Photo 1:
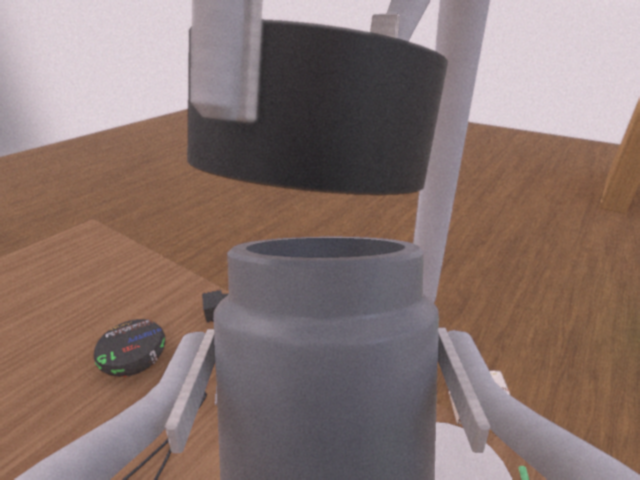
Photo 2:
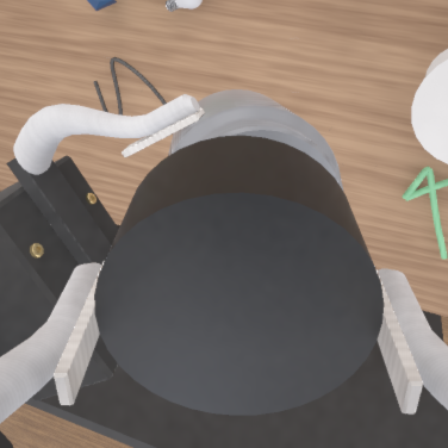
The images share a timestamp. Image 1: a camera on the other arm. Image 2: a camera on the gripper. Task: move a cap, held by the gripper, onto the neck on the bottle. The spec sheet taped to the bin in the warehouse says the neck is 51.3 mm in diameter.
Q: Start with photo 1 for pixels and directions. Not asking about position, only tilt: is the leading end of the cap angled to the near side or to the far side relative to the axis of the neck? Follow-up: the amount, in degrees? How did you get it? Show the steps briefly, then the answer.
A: If it were straight, the cap would be seen about 94° from end-on
It's seen about 83° from end-on
Its rear end leans 94 - 83 = 11° to the near side, so its leading end points to the far side
Answer: far side, 11 deg
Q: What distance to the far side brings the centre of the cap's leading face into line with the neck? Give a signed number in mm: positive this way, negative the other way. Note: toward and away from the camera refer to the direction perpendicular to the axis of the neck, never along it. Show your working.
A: Photo 1: leading end at [307, 171], neck at [325, 245]
Photo 2: leading end at [239, 240], neck at [259, 213]
Let g be the gap along the axis, d the offset away from photo 1's camera, and s the offset to the right in photo 1
s ≈ -4.2 mm
In photo 1 it looks 18.4 mm out along the axis: 0.99 g + 0.12 d = 18.4
In photo 2 it looks -7.2 mm across the axis (right is positive): 0.99 d + 0.15 s = -7.2
Solving: g = 19.4 mm, d = -6.6 mm
Answer: +6.6
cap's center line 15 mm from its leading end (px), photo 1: [314, 107]
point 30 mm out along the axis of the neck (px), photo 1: [324, 131]
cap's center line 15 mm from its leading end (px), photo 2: [238, 280]
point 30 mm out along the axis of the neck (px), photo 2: [278, 259]
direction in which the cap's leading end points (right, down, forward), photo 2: [0.02, -0.42, 0.91]
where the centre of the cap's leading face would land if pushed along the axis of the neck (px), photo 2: [232, 213]
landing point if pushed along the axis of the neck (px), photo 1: [308, 249]
